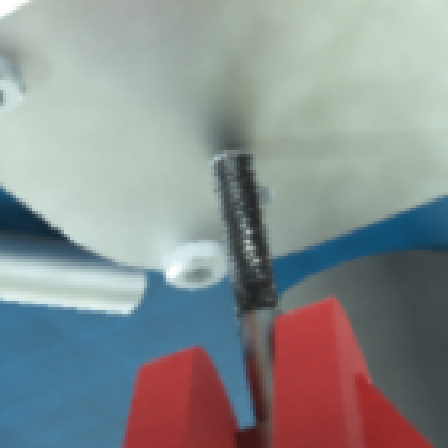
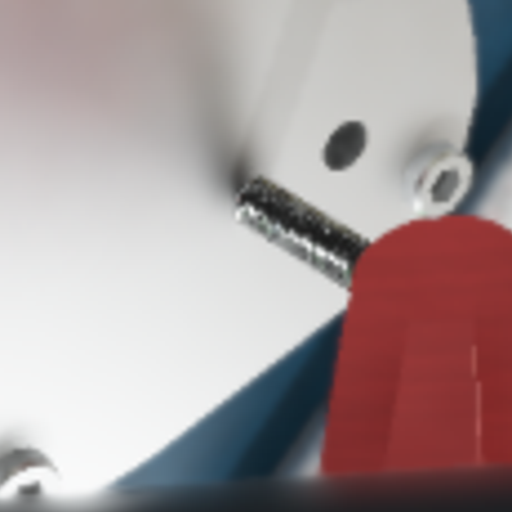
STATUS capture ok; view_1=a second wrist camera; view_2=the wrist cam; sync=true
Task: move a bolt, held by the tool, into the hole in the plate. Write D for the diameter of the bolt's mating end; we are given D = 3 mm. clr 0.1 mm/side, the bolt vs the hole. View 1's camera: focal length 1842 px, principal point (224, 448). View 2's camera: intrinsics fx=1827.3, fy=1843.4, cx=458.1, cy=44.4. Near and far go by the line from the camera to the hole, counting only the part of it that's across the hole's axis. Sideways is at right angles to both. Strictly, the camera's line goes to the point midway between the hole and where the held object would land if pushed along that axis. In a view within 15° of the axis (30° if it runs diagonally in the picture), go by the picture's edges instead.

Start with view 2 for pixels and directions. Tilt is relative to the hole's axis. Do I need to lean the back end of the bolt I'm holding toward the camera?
Yes.
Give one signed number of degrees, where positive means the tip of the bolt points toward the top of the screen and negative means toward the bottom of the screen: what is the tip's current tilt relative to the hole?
-6
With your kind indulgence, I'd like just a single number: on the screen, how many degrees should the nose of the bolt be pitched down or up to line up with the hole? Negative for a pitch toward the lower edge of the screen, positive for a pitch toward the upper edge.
+6°
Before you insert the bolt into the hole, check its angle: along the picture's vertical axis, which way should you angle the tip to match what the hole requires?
Up
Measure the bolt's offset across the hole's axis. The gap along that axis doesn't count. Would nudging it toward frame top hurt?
No
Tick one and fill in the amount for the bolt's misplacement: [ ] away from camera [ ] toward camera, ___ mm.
Toward camera, 4.2 mm
